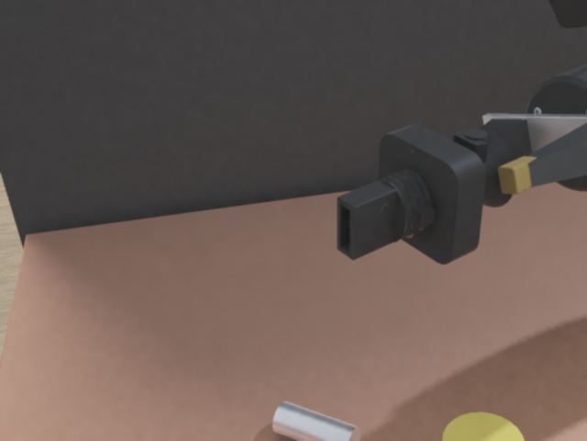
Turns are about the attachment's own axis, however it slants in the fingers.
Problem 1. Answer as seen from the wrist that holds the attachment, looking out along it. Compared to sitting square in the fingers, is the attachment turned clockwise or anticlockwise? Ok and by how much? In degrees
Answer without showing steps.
anticlockwise, 20°
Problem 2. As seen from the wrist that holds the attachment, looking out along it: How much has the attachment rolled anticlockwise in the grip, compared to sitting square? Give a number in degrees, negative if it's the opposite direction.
20
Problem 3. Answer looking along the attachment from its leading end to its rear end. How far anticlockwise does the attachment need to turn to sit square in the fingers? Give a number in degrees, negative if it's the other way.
20
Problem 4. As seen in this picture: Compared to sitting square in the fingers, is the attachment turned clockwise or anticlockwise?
clockwise
